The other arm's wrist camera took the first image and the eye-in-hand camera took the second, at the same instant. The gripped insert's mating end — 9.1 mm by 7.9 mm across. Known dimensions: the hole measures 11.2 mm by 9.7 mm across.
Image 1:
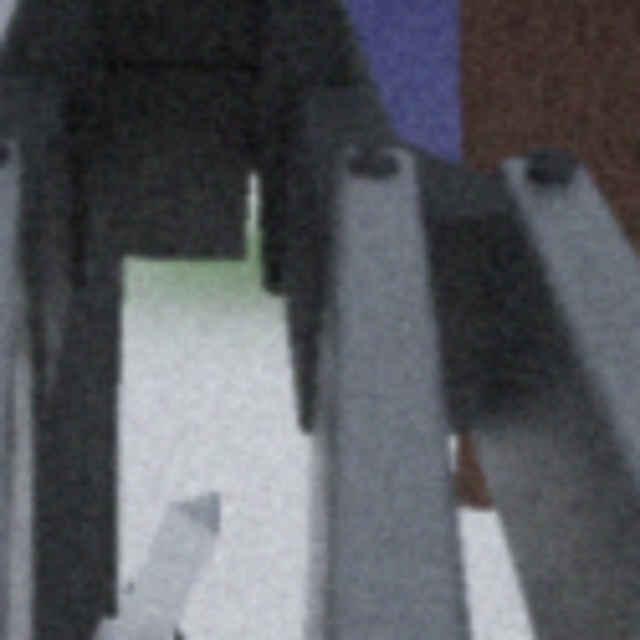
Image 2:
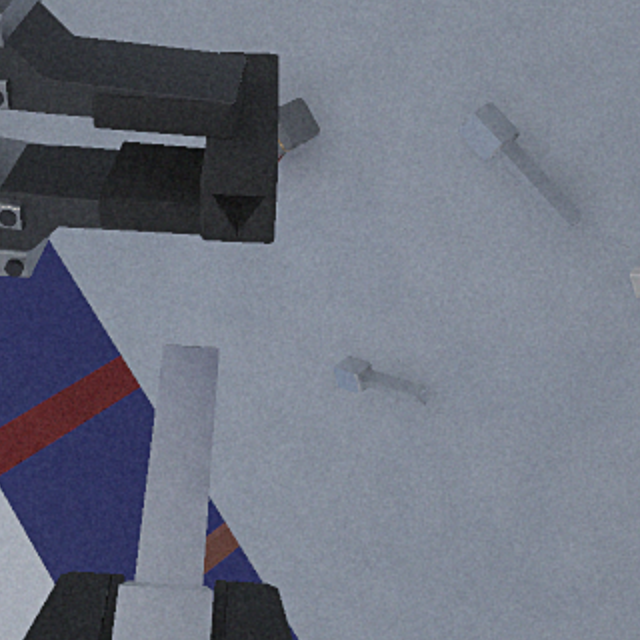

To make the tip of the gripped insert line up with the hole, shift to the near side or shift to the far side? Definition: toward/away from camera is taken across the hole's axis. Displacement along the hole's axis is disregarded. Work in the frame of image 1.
Far side
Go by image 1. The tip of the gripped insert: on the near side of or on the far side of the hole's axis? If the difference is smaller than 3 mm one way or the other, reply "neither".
Near side
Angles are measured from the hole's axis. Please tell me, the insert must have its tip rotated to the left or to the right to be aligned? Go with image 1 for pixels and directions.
To the left.
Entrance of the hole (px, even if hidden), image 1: (177, 225)
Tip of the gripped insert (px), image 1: (203, 507)
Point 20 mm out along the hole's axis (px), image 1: (174, 339)
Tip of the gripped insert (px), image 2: (191, 353)
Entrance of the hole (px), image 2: (238, 209)
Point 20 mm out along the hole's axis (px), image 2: (233, 268)
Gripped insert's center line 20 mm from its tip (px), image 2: (180, 468)
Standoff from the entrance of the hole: 49.3 mm
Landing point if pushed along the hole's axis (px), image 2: (211, 188)
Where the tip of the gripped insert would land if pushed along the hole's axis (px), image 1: (215, 252)
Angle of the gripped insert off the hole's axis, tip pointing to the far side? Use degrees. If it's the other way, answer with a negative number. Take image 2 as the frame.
-14
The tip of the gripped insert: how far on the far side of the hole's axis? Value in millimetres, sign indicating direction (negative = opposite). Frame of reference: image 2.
-4.5
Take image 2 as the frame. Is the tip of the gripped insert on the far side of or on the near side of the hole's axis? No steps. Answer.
Near side
